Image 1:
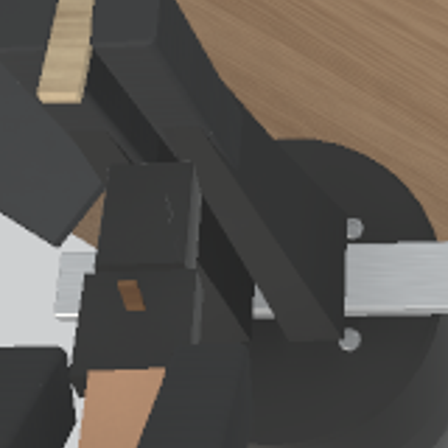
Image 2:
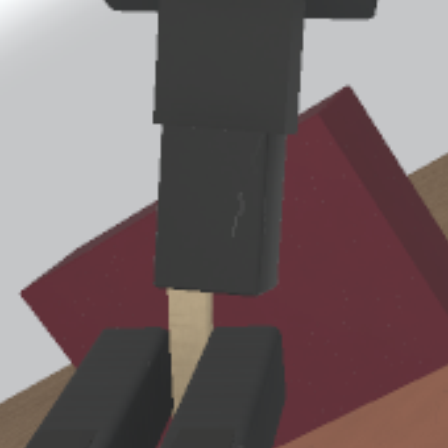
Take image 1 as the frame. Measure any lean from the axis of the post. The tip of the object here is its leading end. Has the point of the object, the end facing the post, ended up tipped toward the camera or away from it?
Away from it
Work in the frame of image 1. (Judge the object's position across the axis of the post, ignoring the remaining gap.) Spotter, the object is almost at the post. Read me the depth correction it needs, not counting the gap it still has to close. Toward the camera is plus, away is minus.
+13 mm
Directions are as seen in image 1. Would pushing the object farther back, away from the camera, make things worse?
Yes
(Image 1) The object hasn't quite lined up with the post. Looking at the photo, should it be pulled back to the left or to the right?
It should be pulled back to the left.
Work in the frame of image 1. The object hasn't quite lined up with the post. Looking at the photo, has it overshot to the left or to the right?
It has overshot to the right.
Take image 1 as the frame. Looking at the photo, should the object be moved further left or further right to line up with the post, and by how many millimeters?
Further left, 14 mm
